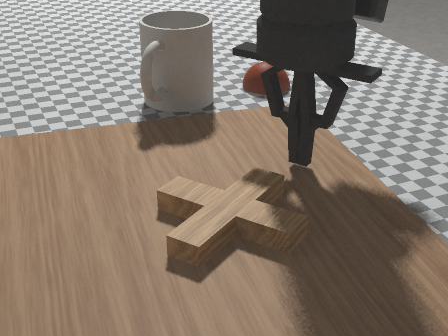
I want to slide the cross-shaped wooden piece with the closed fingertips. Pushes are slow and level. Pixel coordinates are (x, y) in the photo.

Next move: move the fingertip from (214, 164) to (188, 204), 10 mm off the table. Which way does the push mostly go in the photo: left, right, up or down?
down

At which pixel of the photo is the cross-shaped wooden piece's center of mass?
(230, 212)

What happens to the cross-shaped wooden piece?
It slides, and turns counterclockwise by about 25° (seen from above).
